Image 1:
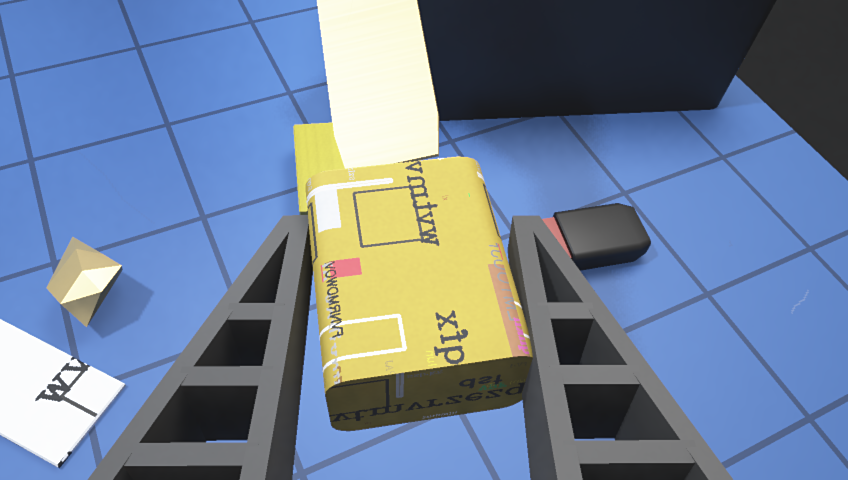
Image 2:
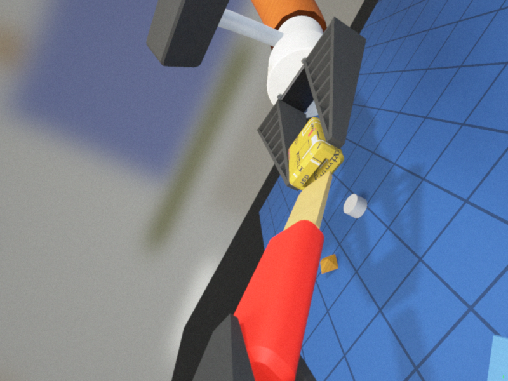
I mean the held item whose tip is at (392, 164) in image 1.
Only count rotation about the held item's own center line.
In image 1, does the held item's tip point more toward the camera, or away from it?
toward
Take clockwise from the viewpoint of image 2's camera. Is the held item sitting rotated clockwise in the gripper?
yes
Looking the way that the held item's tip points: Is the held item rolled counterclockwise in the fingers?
no
